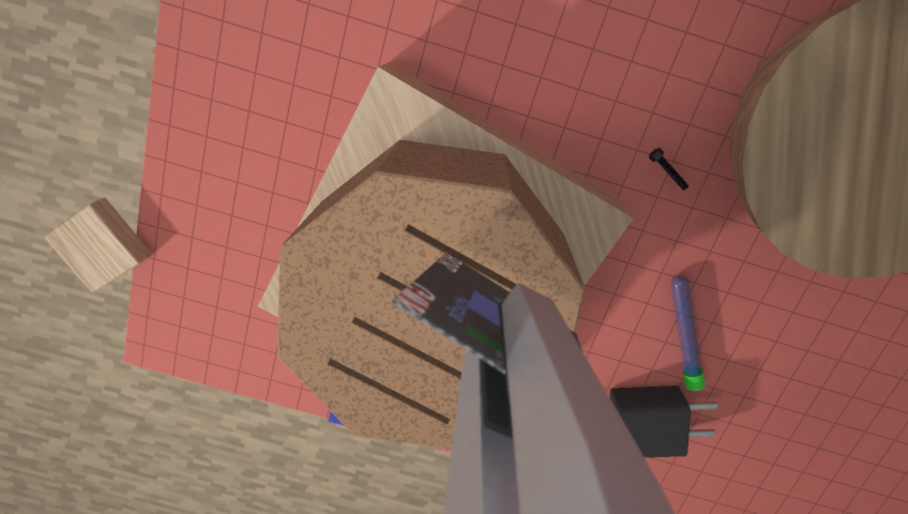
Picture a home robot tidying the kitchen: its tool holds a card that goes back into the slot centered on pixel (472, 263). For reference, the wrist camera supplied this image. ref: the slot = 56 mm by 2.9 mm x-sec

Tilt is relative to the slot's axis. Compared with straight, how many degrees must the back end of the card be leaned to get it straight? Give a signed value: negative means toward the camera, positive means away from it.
+14°
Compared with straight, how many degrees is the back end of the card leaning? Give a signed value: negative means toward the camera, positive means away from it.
-14°
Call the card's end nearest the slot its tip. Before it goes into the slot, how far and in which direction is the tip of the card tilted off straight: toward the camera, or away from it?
14° away from the camera
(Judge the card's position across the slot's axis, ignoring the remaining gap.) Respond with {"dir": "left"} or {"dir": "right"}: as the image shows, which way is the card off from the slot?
{"dir": "right"}
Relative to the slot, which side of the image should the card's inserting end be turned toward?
Left
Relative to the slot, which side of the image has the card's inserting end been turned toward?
Right
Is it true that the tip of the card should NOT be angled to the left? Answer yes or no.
no
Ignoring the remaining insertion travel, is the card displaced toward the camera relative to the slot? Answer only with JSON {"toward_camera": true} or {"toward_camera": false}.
{"toward_camera": false}
